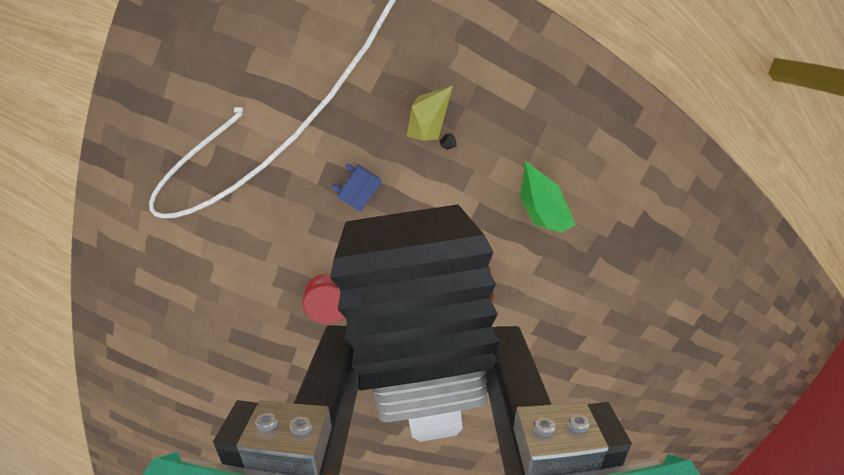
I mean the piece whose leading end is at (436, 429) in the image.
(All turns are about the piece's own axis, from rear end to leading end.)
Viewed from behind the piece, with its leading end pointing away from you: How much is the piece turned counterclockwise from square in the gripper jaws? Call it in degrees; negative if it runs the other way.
5.8
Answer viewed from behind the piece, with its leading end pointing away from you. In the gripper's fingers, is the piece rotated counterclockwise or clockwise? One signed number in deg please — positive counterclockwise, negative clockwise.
5.8
